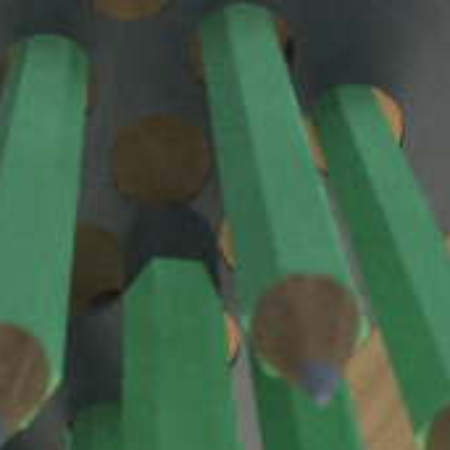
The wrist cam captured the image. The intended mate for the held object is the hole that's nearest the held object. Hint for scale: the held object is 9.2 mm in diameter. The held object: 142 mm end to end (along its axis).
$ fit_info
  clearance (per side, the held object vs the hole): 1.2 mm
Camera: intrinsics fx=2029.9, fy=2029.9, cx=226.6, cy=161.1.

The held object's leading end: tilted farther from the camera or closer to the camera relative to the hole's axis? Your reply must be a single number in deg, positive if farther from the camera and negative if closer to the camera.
-3

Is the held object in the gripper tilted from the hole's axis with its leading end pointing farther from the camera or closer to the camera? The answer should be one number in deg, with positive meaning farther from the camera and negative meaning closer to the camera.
-3

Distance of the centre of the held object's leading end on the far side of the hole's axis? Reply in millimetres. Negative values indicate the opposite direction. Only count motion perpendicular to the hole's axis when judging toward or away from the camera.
0.4

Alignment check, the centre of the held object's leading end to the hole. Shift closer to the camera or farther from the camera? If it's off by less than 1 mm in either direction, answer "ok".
ok

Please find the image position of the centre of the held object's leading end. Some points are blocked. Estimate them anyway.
(169, 244)

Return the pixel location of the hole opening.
(159, 163)

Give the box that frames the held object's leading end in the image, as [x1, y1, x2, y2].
[133, 210, 205, 277]

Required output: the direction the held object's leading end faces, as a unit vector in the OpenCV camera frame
[-0.05, -0.32, 0.95]

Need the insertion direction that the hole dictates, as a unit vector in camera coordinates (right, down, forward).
[-0.04, -0.27, 0.96]

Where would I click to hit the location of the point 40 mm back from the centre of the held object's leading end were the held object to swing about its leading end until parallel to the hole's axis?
(178, 399)

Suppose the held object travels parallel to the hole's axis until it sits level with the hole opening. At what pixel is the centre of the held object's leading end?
(165, 167)

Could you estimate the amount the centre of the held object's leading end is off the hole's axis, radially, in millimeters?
0.8 mm
